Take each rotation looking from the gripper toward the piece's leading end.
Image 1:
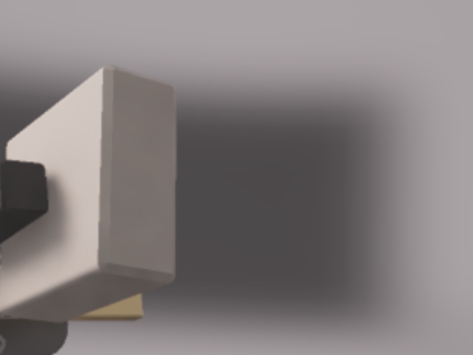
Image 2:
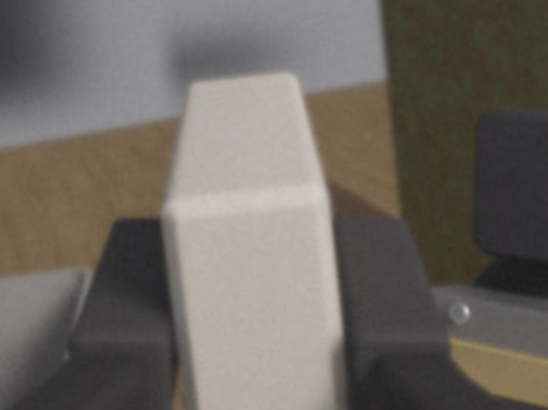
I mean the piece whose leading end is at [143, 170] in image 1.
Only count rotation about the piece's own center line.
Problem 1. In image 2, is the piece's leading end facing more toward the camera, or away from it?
Away

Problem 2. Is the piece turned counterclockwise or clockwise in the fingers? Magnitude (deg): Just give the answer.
Counterclockwise, 6°
